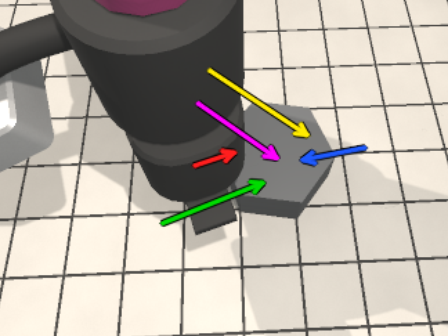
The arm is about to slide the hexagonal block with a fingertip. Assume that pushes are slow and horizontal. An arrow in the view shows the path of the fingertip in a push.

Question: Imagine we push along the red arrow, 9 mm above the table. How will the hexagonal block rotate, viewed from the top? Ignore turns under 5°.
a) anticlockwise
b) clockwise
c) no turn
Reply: b
